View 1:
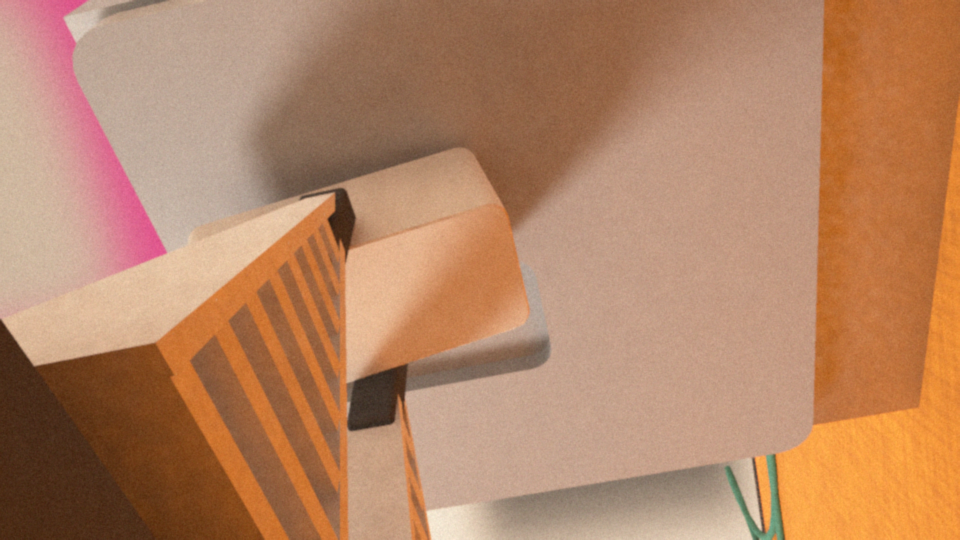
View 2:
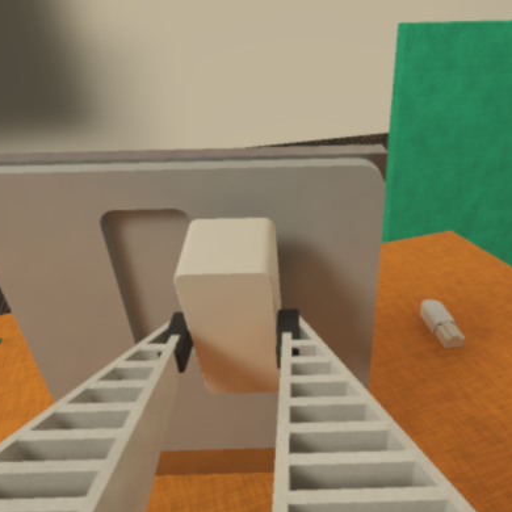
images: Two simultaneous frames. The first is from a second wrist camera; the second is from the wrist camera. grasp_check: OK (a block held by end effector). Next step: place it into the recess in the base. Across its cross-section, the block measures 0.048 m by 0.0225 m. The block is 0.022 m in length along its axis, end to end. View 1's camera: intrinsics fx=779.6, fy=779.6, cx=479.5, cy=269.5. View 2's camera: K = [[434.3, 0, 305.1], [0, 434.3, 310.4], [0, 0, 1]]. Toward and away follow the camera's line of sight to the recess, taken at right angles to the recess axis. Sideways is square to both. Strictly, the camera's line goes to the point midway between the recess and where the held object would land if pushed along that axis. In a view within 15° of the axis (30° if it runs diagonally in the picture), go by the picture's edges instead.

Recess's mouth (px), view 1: (410, 337)
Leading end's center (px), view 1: (350, 243)
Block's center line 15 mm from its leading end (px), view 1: (358, 290)
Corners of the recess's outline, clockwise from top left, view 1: (257, 309), (531, 255), (555, 364), (304, 410)
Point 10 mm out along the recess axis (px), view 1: (407, 372)
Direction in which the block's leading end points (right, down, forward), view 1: [-0.23, -0.51, 0.83]
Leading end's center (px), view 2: (241, 286)
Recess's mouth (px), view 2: (161, 289)
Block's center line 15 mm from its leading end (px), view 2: (237, 323)
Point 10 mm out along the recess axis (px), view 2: (153, 306)
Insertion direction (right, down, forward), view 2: [-0.02, -0.55, 0.83]
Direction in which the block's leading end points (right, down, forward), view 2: [-0.02, -0.71, 0.70]
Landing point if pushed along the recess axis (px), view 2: (243, 278)
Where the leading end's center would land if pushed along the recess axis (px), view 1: (353, 228)
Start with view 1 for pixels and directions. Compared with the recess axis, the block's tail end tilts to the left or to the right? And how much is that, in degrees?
Right, 11.2 degrees
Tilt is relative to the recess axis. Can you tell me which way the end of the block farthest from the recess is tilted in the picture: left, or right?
Right
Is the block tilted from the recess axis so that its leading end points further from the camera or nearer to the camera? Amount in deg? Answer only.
Further, 4.4 degrees
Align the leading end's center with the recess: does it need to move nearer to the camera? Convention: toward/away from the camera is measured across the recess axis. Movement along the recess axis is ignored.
No
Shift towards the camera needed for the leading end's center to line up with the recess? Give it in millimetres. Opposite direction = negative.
-22
